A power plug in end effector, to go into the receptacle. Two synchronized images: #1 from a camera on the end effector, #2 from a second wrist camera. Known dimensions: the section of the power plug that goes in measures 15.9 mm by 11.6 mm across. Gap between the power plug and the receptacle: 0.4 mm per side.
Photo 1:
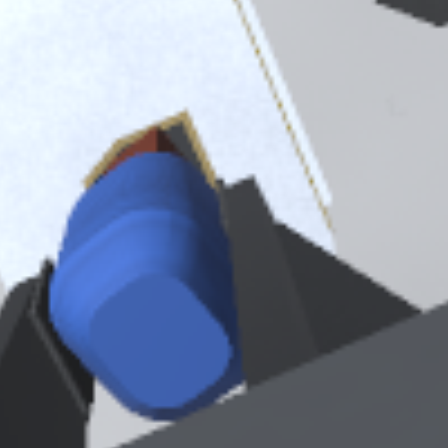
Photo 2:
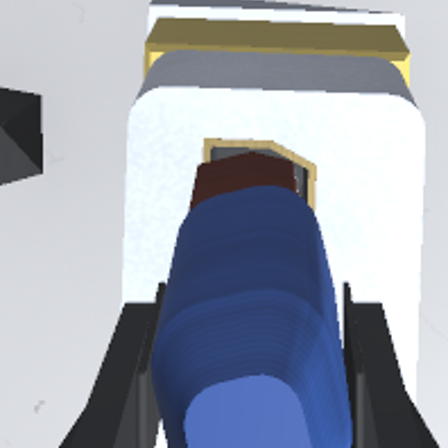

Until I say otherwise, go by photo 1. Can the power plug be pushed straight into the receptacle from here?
Not yet. Roll the power plug 15.5 degrees clockwise, as seen from its tail end. Then slide it straight in.
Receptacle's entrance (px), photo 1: [161, 207]
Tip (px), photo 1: [161, 207]
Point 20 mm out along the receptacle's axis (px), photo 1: [160, 259]
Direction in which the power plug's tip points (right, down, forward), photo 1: [0.01, -0.30, 0.95]
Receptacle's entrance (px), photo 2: [257, 213]
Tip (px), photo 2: [257, 213]
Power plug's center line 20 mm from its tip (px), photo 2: [255, 298]
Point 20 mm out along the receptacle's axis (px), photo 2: [255, 298]
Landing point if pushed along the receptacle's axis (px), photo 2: [257, 213]
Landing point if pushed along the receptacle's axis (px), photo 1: [161, 207]
